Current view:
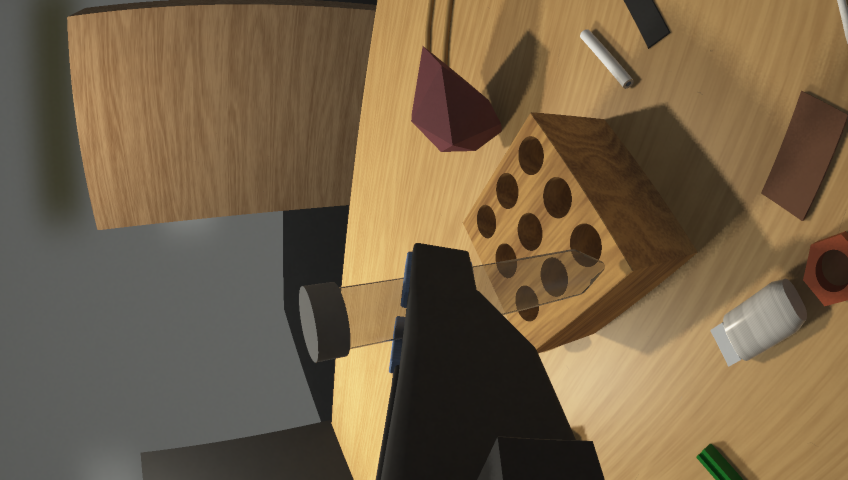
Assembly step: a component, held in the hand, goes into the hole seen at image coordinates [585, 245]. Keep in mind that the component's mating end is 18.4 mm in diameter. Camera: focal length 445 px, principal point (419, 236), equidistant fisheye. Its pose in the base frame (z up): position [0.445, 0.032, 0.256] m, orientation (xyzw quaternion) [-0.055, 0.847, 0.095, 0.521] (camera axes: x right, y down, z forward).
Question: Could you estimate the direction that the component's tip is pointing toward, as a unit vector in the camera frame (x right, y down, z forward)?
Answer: [0.89, -0.10, 0.44]
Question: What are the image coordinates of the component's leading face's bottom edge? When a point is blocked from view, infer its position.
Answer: (601, 271)
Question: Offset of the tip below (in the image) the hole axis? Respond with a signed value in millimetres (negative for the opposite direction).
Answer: +10.2
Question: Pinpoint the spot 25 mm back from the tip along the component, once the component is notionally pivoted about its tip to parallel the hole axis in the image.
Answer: (558, 275)
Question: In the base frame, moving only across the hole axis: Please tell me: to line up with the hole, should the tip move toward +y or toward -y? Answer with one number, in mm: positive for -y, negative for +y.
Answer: +4.6
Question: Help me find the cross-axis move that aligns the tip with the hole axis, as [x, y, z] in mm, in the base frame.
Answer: [16.4, -4.6, 0.0]
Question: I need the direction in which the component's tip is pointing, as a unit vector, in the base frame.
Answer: [0.00, 0.00, -1.00]
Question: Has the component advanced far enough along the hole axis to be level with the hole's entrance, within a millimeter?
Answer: no
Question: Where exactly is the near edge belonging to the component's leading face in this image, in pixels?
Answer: (604, 265)
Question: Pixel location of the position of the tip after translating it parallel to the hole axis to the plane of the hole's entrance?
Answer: (612, 263)
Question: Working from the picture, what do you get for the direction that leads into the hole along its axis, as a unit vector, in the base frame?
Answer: [0.00, 0.00, -1.00]
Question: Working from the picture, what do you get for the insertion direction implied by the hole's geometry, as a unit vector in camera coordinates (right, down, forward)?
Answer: [0.89, -0.10, 0.44]
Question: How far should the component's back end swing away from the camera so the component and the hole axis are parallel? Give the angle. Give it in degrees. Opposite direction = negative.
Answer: 0
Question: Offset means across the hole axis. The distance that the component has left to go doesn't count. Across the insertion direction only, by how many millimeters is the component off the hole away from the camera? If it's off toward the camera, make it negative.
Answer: -13.7 mm
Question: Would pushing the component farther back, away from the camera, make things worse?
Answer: No
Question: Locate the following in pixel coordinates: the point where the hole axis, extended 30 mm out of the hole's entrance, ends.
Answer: (536, 253)
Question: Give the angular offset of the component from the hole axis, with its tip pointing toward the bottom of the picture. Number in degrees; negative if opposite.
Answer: 0
